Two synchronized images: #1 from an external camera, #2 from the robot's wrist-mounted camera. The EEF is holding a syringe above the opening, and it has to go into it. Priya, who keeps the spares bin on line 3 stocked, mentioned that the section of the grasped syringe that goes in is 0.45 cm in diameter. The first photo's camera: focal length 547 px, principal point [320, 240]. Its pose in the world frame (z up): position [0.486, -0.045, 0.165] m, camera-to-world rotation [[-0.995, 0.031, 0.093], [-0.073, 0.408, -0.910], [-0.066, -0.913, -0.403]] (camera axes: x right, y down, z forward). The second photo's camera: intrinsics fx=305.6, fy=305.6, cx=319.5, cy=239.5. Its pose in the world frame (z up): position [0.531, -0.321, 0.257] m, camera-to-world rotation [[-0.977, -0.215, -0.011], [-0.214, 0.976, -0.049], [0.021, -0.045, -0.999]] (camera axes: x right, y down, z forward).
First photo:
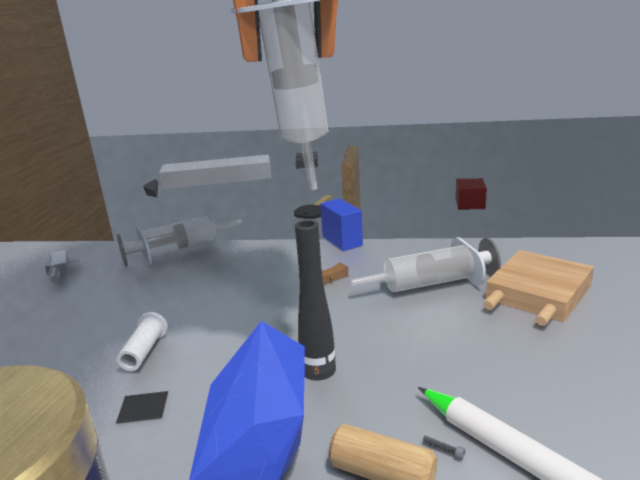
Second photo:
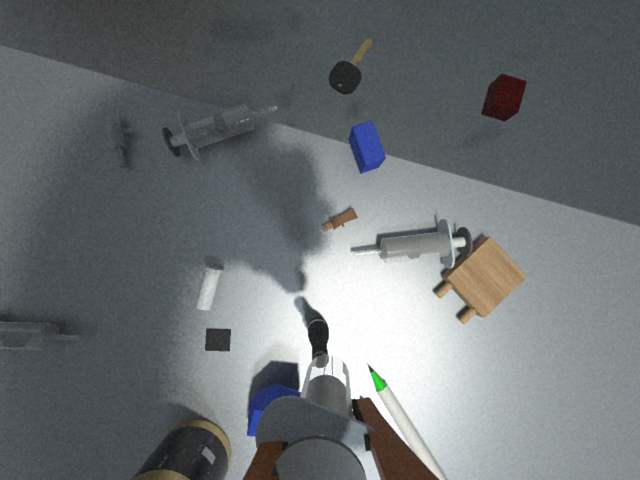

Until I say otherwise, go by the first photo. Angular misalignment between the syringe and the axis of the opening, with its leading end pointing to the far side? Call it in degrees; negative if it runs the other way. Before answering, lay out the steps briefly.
If it were straight, the syringe would be seen about 72° from end-on
It's seen about 70° from end-on
Its back end leans 72 - 70 = 2° to the near side, so its leading end points to the far side
So: 2
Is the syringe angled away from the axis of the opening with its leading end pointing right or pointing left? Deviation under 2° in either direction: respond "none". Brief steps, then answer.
Leading end at [313, 188]
50 mm back along its center line: [293, 69]
If it were straight, that would be at [304, 68]
The difference has a component of 10.3 px left
At about 2.54 px/mm, that's 10.3 / 2.54 = 4.1 mm
Its back end leans asin(4.1 / 50) = 5° that way, so its leading end points right
So: Right
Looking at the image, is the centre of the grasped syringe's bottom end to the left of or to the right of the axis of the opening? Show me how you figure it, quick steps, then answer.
Leading end at [313, 188], opening at [306, 224]
Gap along the axis ≈ 13.7 mm
Pushed straight in, it lands at [315, 218]
Its miss has a component of 9.4 px right
Scale that way ≈ 2.29 px/mm
Offset = 9.4 / 2.29 = 4.1 mm
So: Right
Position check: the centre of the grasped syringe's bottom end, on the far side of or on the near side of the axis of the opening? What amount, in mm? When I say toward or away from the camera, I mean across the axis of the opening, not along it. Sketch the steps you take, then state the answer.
The first photo: leading end at [313, 188], opening at [306, 224]
The second photo: leading end at [329, 357], opening at [320, 359]
Let g be the gap along the axis, d the offset away from the first photo's camera, and s the offset to the right in the first photo
s ≈ 4.1 mm
In the first photo it looks 15.0 mm out along the axis: 0.93 g + 0.37 d = 15.0
In the second photo it looks -0.6 mm out along the axis: 0.32 g - 0.93 d + 0.15 s = -0.6
Solving: g = 13.7 mm, d = 6.0 mm
So: 6.0 mm to the far side
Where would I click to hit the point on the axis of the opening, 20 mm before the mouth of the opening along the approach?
[302, 179]
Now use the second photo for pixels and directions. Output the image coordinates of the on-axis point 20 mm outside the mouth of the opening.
[321, 372]
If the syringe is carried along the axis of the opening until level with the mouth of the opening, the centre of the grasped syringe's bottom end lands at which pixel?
[328, 349]
